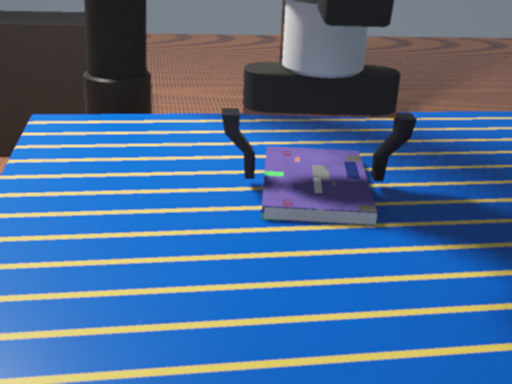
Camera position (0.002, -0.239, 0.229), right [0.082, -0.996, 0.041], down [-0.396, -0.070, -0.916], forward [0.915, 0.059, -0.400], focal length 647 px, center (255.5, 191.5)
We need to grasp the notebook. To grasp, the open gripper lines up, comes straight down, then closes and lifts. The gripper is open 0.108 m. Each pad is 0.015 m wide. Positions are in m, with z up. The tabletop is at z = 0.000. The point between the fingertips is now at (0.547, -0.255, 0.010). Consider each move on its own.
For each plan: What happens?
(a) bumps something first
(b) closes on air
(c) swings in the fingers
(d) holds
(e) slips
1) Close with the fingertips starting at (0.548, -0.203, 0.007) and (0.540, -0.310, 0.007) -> d
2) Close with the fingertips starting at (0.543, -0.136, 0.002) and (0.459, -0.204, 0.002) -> b
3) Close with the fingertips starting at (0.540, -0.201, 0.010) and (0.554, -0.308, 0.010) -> d
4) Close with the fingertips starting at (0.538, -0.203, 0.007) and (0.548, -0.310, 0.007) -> d
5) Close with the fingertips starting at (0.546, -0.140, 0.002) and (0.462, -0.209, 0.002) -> b
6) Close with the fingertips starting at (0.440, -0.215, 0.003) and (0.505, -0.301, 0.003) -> a
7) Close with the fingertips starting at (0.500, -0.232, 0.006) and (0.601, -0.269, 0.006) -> a
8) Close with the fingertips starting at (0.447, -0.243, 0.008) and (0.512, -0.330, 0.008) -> e
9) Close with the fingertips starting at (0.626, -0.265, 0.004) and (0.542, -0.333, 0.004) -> e
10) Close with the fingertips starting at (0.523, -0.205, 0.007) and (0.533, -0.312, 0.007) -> d
